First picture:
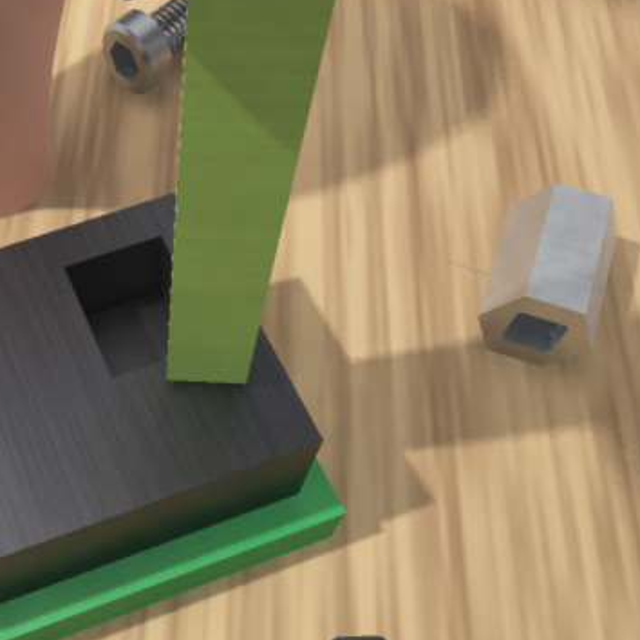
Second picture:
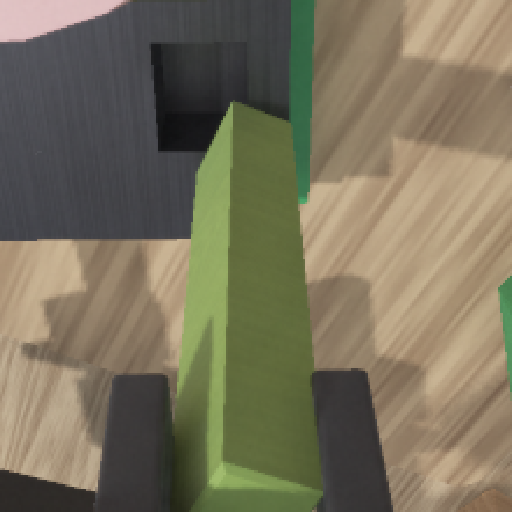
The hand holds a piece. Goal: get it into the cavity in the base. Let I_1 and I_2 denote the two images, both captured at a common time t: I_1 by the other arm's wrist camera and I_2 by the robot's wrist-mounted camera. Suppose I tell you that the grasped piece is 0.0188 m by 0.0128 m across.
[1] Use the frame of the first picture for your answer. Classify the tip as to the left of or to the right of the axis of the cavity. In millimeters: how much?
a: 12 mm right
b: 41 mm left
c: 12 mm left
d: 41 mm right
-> a
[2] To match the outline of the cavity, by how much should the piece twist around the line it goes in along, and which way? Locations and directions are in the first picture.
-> Anticlockwise, 25°.
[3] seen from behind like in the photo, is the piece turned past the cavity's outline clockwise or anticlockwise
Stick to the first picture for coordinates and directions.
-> clockwise
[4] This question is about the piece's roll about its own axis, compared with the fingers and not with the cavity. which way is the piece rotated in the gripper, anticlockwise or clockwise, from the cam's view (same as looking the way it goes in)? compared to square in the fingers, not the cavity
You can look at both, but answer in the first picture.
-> clockwise
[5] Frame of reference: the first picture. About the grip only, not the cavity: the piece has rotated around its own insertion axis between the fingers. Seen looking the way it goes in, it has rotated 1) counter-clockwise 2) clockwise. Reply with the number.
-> 2
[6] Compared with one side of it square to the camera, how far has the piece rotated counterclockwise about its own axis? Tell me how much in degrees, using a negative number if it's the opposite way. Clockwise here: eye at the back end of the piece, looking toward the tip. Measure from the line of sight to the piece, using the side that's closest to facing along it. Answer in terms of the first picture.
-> 5
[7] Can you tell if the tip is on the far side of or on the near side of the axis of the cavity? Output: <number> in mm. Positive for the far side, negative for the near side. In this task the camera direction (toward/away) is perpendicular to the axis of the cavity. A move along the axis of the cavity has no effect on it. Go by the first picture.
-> -6
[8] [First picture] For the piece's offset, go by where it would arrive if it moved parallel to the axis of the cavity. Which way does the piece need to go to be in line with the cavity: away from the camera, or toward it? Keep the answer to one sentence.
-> It needs to go away from the camera.
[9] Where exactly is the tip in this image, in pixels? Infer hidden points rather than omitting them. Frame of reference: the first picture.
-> [207, 335]
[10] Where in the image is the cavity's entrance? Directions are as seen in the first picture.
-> [137, 303]
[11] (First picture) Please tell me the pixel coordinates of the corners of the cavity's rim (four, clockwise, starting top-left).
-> [63, 267], [160, 235], [215, 342], [111, 378]
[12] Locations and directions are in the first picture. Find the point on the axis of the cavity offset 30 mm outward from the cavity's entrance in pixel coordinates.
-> [136, 179]
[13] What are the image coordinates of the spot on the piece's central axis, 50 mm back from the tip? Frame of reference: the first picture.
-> [239, 93]
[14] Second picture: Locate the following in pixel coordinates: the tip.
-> [243, 146]
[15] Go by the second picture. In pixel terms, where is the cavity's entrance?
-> [201, 99]
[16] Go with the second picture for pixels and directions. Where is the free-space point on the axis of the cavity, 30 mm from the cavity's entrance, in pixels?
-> [192, 179]
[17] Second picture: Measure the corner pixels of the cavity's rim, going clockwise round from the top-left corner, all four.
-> [150, 43], [246, 41], [248, 151], [158, 152]
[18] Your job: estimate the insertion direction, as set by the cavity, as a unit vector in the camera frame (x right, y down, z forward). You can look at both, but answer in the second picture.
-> [0.02, -0.52, 0.85]
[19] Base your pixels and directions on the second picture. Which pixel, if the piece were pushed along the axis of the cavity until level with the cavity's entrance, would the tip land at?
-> [243, 145]
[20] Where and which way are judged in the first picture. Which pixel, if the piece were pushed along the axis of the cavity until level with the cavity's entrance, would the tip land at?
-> [206, 337]
